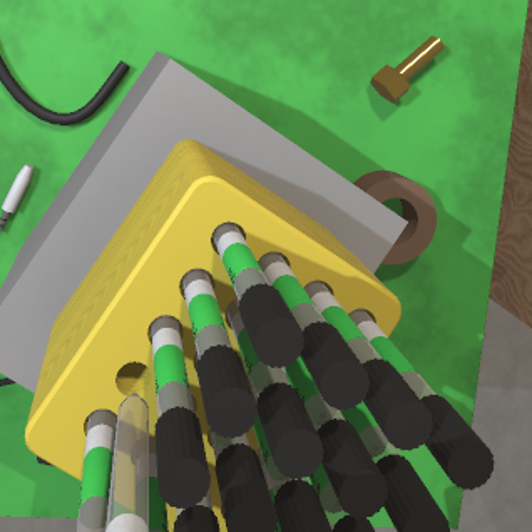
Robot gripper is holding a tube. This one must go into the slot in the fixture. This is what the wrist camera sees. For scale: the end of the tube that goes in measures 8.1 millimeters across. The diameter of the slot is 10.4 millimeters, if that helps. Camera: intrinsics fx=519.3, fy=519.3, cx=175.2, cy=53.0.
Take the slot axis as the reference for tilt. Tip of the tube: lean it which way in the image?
Left
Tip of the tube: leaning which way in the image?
Right
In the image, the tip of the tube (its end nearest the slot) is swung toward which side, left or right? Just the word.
right
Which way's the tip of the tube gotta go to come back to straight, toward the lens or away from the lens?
Toward
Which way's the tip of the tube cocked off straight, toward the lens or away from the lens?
Away
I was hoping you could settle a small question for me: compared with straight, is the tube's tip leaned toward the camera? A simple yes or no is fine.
No
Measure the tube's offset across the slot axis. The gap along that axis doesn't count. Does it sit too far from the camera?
No.
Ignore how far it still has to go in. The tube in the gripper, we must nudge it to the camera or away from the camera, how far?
Away from the camera, 1.2 mm.
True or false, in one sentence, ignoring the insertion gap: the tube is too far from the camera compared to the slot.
False, it is not too far from the camera.
